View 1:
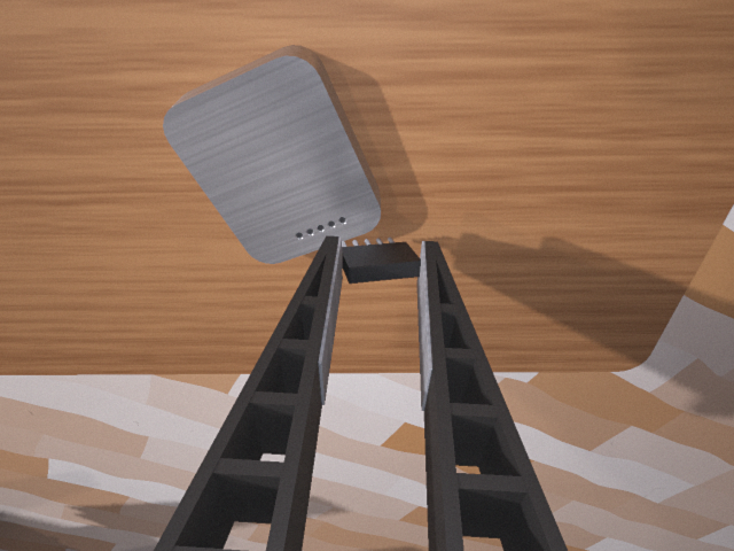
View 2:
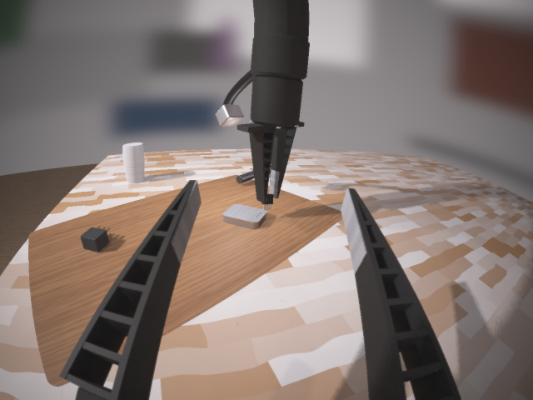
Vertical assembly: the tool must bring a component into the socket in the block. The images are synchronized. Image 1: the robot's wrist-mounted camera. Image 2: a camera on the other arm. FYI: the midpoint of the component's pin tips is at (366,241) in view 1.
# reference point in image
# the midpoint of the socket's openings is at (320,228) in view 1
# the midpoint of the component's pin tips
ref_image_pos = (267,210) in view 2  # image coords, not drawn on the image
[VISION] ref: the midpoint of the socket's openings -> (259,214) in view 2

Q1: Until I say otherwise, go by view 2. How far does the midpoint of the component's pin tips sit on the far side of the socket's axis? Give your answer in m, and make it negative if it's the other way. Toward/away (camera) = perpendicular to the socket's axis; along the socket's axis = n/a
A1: 0.0088
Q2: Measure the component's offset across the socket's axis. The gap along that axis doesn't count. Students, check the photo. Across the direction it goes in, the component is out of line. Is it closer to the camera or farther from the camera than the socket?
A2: Farther
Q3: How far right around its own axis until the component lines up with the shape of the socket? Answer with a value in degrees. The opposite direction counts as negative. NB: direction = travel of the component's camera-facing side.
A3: 24
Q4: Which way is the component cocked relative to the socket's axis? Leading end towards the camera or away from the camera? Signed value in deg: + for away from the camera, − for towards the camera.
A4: -19
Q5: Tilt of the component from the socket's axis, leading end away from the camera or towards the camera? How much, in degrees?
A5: 19 degrees towards
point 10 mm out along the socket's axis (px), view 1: (317,248)
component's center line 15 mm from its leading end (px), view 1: (379,261)
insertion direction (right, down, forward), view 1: [0.00, -0.62, 0.78]
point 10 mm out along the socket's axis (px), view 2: (259,207)
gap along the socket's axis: 0.0034 m
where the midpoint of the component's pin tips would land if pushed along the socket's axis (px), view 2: (267,212)
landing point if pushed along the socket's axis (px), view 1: (366,234)
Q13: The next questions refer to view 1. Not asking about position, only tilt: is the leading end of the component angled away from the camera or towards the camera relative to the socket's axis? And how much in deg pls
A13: 15 degrees away
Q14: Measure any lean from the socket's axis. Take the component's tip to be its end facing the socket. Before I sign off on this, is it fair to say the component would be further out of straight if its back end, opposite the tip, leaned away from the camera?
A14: No
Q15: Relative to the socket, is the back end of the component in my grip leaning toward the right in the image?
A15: Yes
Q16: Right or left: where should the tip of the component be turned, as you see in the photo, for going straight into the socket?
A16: right
